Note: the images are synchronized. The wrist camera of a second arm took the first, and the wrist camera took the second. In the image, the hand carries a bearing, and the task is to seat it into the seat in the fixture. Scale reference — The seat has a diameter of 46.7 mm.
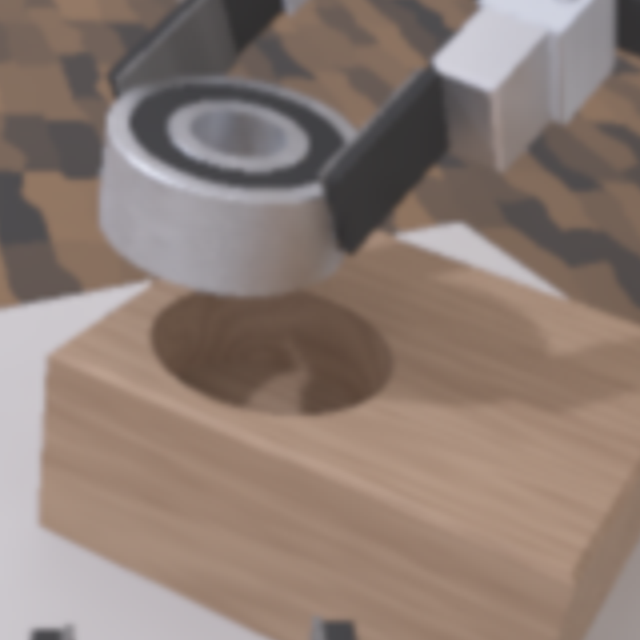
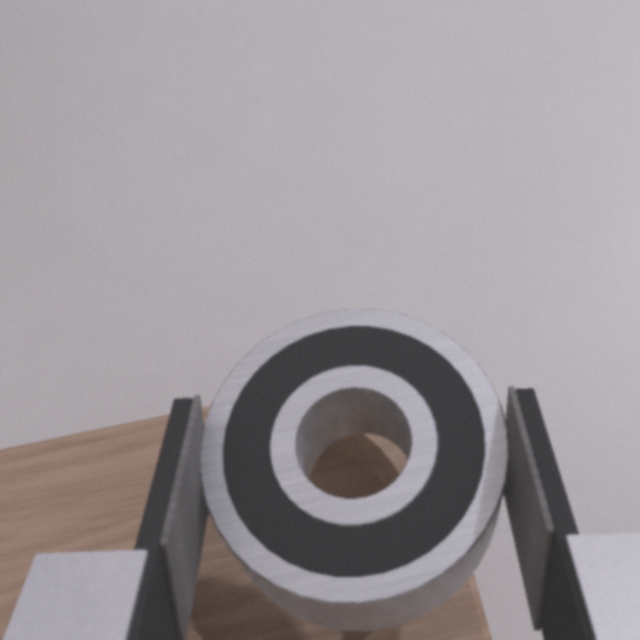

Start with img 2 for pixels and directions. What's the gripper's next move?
Tilt the bearing's top 4° right, pivoting on its bottom. Move the bearing 13.4 mm left and 2.7 mm down in the image. Then slide it straight in.
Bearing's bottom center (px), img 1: (224, 224)
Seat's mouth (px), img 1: (272, 345)
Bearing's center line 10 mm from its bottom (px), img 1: (231, 177)
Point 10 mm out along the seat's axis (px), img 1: (279, 300)
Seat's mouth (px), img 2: (289, 531)
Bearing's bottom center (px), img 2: (361, 483)
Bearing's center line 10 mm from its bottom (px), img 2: (357, 461)
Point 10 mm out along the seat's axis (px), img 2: (285, 516)
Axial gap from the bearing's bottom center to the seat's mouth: 20.6 mm
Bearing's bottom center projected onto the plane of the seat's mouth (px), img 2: (361, 516)
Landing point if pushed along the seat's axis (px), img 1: (211, 319)

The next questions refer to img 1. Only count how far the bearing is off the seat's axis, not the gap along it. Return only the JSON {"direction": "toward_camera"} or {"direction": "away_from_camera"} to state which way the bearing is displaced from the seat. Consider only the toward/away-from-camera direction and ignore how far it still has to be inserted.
{"direction": "away_from_camera"}

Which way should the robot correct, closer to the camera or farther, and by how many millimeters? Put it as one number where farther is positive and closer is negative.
-6.3 mm
